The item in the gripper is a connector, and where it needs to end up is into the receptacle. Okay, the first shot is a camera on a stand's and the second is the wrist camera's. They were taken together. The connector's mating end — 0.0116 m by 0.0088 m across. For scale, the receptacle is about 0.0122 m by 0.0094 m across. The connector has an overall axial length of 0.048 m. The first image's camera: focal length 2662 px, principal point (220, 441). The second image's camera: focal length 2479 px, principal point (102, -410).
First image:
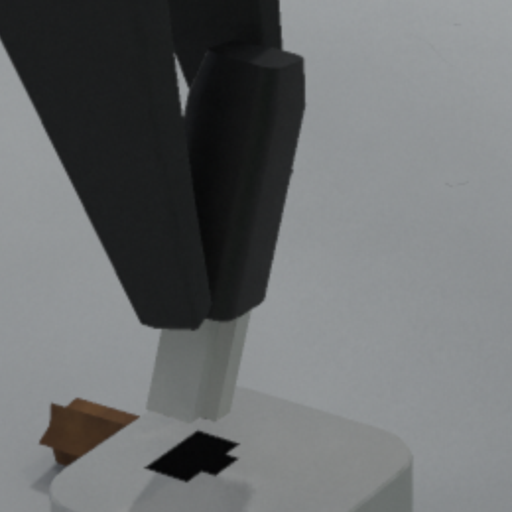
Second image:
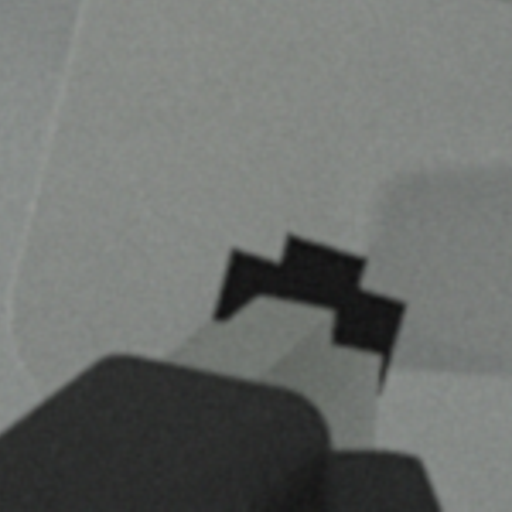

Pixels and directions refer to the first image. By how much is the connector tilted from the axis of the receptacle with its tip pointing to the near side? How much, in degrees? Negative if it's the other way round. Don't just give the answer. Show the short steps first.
If it were straight, the connector would be seen about 61° from end-on
It's seen about 71° from end-on
Its tail end leans 71 - 61 = 10° to the far side, so its tip points to the near side
=> +10
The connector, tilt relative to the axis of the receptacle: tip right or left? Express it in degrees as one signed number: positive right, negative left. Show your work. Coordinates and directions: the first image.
Tip at (185, 406)
30 mm back along its center line: (228, 191)
If it were straight, that would be at (174, 200)
The difference has a component of 55.4 px right
At about 7.8 px/mm, that's 55.4 / 7.8 = 7.1 mm
Its tail end leans asin(7.1 / 30) = 14° that way, so its tip points left
=> -14
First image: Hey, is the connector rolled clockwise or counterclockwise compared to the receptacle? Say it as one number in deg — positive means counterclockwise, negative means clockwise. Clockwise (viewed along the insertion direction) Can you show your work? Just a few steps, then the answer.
Across its tip, its midline runs from (155, 397) to (215, 416)
Matched to the receptacle, that would run from (158, 395) to (211, 418)
So it's rolled about 13° counterclockwise
=> +13
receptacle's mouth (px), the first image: (192, 455)
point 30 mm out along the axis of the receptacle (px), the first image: (181, 253)
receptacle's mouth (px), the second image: (306, 321)
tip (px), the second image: (291, 387)
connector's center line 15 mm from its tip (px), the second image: (204, 468)
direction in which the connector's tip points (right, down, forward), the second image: [0.41, -0.03, 0.91]
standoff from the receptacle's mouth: 7.3 mm
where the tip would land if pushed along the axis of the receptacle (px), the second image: (304, 331)
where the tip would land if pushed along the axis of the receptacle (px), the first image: (187, 454)
